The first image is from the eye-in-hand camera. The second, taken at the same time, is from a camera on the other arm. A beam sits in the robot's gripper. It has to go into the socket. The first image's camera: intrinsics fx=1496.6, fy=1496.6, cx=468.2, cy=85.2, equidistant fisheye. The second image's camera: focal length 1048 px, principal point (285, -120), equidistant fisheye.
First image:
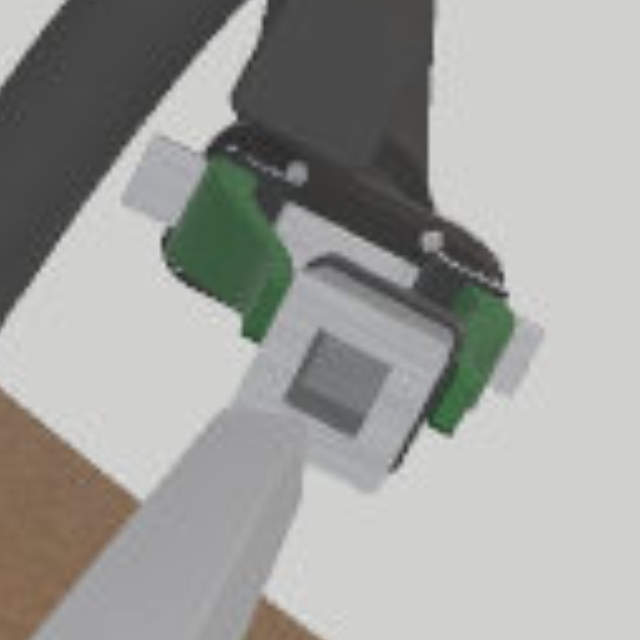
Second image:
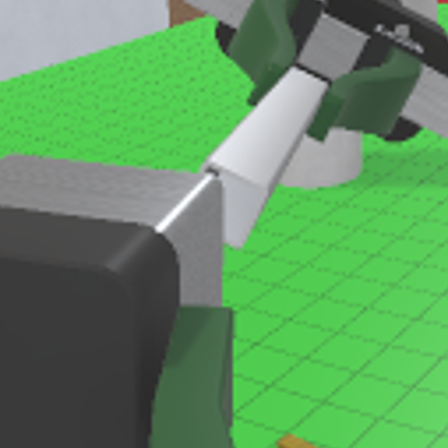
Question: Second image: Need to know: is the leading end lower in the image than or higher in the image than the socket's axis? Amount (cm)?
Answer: 0.44 cm lower
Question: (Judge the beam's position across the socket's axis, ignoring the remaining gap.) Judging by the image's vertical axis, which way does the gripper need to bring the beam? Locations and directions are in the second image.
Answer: Up
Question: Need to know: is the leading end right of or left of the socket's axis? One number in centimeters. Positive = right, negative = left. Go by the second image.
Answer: +0.19
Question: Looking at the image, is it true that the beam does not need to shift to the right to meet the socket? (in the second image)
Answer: Yes
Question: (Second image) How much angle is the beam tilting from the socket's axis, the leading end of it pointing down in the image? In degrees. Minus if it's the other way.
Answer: -2
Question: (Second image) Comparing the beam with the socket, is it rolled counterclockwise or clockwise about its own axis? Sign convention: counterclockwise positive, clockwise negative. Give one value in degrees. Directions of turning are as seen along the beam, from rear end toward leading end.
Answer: +23
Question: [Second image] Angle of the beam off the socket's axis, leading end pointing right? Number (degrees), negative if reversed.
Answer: +3
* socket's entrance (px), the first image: (336, 384)
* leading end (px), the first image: (259, 456)
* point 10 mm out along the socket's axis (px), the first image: (328, 393)
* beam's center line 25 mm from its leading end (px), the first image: (224, 515)
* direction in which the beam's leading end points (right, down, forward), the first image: [0.00, 0.02, 1.00]
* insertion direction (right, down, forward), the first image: [0.03, 0.07, 1.00]
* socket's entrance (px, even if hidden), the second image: (108, 275)
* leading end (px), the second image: (222, 205)
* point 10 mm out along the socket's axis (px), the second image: (138, 245)
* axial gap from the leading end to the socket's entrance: 4.17 cm
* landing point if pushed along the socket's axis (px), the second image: (128, 316)
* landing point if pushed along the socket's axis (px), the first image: (309, 404)
